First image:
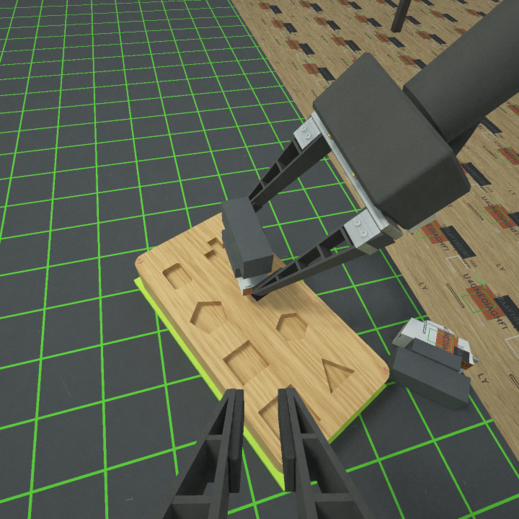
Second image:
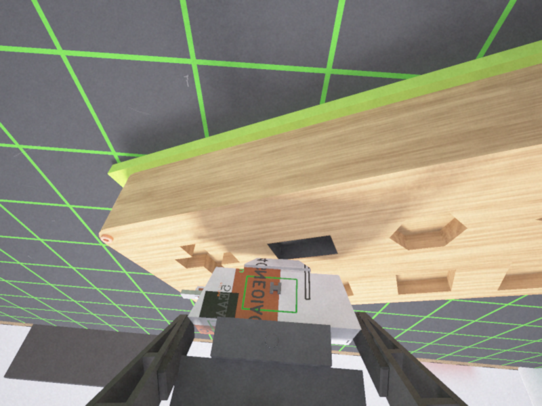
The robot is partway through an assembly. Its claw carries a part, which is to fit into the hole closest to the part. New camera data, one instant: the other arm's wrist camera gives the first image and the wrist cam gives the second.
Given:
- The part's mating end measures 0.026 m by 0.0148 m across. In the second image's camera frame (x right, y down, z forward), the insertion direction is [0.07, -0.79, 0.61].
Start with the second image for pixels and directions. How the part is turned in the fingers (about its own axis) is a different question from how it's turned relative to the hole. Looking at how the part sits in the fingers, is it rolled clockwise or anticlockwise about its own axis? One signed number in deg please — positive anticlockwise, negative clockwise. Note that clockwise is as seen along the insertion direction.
0

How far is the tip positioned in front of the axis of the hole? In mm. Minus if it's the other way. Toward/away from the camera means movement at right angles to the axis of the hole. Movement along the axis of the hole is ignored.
-5.2

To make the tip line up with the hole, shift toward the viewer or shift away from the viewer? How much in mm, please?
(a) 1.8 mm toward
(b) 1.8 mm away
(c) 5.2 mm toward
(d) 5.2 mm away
c

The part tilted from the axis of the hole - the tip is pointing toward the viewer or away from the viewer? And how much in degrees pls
0°

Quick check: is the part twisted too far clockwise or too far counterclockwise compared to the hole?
clockwise

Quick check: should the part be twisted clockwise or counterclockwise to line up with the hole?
counterclockwise

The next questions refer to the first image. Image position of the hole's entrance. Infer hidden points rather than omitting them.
[254, 285]

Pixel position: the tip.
[244, 274]

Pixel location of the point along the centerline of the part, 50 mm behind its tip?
[245, 235]

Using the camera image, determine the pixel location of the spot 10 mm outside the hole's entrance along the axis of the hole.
[254, 279]

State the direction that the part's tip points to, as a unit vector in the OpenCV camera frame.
[-0.05, 0.59, 0.81]

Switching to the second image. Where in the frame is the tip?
[277, 264]

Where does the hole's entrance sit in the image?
[302, 248]

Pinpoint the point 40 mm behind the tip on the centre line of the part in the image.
[270, 373]

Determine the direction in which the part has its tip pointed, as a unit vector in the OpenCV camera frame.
[0.07, -0.79, 0.61]

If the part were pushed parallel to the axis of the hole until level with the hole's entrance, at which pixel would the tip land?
[278, 253]

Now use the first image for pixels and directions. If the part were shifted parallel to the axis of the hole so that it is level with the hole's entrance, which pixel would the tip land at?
[244, 277]
